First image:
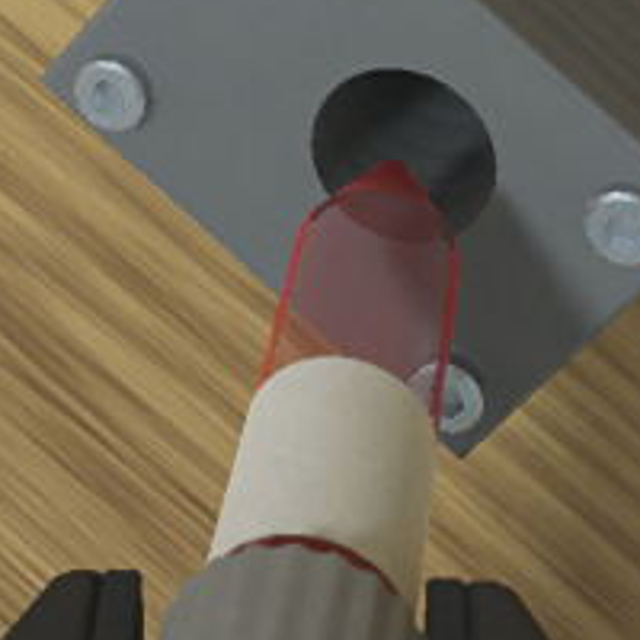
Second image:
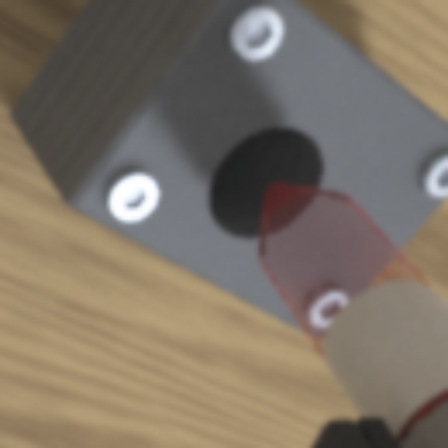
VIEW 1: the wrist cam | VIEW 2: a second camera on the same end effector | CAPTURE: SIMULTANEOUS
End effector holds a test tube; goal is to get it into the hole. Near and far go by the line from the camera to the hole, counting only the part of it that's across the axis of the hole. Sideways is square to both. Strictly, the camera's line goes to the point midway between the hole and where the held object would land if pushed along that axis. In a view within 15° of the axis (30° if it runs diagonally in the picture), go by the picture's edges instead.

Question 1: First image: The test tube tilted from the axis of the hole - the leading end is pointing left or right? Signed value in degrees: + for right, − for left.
-7
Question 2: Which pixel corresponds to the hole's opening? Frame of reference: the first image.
(402, 156)
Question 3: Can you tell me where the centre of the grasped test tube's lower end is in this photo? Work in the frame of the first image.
(394, 176)
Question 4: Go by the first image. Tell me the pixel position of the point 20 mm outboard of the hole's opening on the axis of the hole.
(336, 303)
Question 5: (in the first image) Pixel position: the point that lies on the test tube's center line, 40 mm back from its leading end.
(317, 557)
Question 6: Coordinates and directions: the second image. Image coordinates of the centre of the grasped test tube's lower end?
(277, 194)
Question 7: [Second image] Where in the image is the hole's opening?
(266, 184)
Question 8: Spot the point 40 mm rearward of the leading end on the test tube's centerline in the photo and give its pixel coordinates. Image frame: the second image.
(434, 399)
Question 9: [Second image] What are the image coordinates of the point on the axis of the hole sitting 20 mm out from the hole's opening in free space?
(351, 267)
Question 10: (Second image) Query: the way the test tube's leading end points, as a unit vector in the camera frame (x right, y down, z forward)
[-0.13, -0.53, 0.84]
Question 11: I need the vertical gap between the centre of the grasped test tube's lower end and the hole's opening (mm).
2.8 mm
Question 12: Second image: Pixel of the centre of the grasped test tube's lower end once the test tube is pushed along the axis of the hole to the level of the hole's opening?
(266, 183)
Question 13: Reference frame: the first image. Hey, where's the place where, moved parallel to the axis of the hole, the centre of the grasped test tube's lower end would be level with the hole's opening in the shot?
(402, 157)
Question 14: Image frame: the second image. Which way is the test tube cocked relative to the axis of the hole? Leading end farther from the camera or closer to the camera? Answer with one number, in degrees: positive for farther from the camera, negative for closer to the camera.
+6
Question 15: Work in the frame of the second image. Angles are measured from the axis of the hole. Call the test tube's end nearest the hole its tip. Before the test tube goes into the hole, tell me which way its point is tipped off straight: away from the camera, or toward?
Away
